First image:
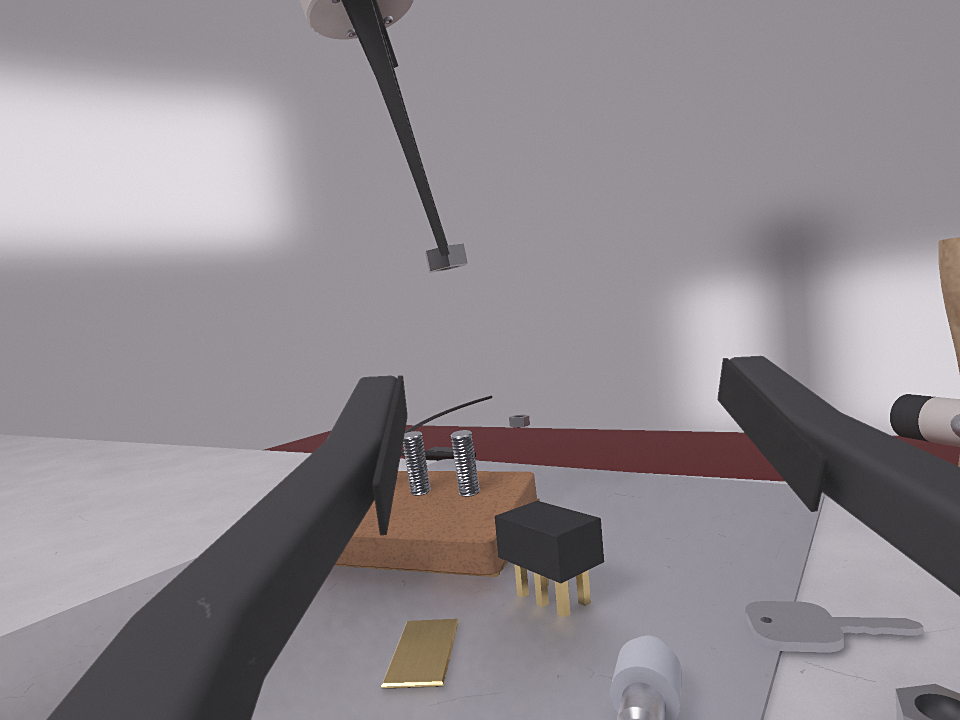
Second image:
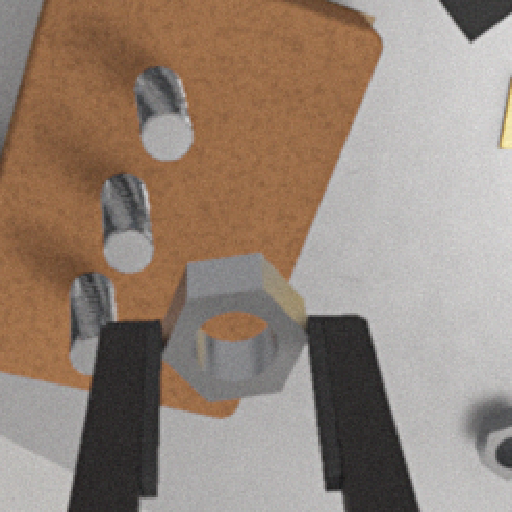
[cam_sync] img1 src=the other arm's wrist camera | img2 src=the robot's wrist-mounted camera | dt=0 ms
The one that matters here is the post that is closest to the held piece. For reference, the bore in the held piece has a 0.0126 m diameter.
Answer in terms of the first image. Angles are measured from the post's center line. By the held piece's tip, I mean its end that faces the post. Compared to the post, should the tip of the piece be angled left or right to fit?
Left.
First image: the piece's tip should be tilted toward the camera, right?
no
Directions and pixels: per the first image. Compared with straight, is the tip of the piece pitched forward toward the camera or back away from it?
The tip is pitched forward toward the camera.
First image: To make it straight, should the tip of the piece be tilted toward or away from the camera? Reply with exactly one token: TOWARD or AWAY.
AWAY
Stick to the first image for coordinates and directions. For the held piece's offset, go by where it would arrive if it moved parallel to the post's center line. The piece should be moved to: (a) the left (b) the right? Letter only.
a
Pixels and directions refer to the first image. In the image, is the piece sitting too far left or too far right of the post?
Right
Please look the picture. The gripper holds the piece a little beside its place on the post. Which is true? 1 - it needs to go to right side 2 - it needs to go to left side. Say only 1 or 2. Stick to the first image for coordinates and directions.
2
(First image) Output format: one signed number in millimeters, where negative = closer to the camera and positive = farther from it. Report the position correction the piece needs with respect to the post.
4.6
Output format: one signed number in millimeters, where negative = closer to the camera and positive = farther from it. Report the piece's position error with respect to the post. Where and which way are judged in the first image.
-4.6
